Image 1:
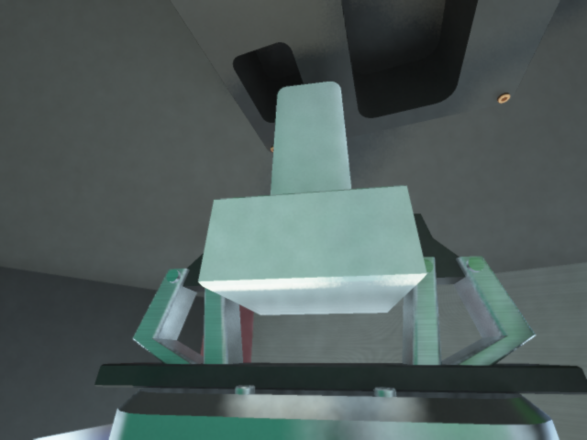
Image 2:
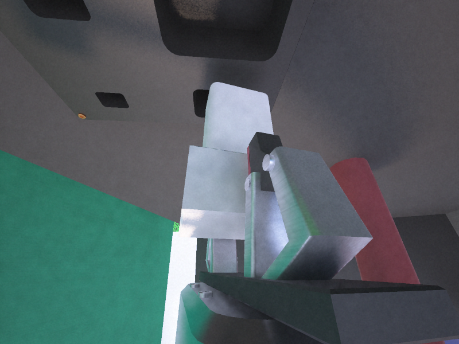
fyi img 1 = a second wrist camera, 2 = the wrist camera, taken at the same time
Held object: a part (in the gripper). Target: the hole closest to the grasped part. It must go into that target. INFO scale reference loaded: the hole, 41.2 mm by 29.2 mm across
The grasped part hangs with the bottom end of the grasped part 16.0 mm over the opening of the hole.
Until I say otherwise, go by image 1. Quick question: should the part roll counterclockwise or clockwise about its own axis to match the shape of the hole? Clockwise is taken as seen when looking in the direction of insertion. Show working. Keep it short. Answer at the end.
Across its leading end, its midline runs from (284, 124) to (341, 118)
Matched to the hole, that would run from (285, 128) to (340, 114)
So it's rolled about 10° clockwise
So: counterclockwise

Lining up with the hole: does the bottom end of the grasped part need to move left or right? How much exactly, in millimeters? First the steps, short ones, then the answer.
Leading end at (312, 121), hole at (275, 88)
Gap along the axis ≈ 16.0 mm
Pushed straight in, it lands at (311, 99)
Its miss has a component of 36.7 px right
Scale that way ≈ 1.92 px/mm
Offset = 36.7 / 1.92 = 19.1 mm
So: 19.1 mm left

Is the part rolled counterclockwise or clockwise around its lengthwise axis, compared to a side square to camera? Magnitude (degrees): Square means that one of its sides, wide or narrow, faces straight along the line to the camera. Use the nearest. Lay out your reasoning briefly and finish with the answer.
Across its leading end, its midline runs from (284, 124) to (341, 118)
Square to the camera, that would run from (283, 122) to (341, 120)
So it's rolled about 5° counterclockwise
So: 5° counterclockwise

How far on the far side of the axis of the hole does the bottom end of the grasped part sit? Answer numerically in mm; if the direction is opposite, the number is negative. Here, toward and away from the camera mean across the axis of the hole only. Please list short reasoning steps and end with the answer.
Image 1: leading end at (312, 121), hole at (275, 88)
Image 2: leading end at (235, 104), hole at (218, 105)
Let g be the gap along the axis, d the offset away from image 1's camera, and s the offset to the right in image 1
s ≈ 19.1 mm
In image 1 it looks 12.5 mm out along the axis: 0.61 g + 0.79 d - 0.08 s = 12.5
In image 2 it looks 12.4 mm across the axis (right is positive): 0.92 d + 0.39 s = 12.4
Solving: g = 16.0 mm, d = 5.4 mm
So: 5.4

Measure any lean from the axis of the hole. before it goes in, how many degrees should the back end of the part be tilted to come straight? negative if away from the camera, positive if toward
-2°

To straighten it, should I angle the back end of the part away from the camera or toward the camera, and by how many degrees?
Away from the camera, 2 degrees
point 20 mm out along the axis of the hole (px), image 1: (273, 117)
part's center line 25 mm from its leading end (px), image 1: (313, 159)
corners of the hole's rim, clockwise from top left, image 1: (228, 59), (287, 38), (313, 112), (266, 124)
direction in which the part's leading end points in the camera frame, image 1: [0.00, -0.88, 0.47]
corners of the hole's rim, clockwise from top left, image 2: (192, 88), (246, 91), (240, 119), (195, 117)
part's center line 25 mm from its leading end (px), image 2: (236, 131)
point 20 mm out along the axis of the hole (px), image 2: (218, 123)
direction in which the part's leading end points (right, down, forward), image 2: [0.00, -0.88, 0.47]
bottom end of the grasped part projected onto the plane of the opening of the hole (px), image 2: (234, 89)
